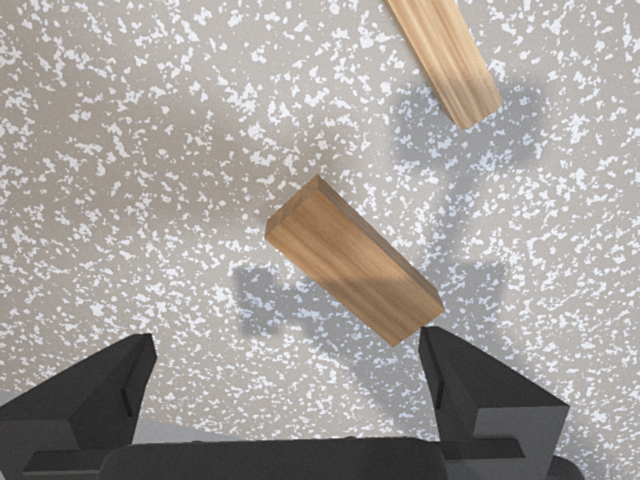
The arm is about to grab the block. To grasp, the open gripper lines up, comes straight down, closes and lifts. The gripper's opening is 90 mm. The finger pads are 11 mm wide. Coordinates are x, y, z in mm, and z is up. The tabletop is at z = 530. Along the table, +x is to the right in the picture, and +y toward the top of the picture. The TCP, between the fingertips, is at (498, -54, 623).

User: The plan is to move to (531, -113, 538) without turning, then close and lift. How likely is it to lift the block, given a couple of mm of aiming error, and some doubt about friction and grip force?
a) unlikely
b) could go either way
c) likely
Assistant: a

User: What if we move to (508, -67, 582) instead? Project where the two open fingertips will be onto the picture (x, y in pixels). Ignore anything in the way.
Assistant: (209, 302) and (417, 297)

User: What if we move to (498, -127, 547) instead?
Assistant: (217, 352) and (377, 348)

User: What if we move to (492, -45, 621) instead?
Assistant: (133, 320) and (400, 313)

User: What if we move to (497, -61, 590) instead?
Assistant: (177, 304) and (395, 298)

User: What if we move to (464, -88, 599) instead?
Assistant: (104, 369) and (317, 364)

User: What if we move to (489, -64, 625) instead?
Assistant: (130, 371) and (388, 364)
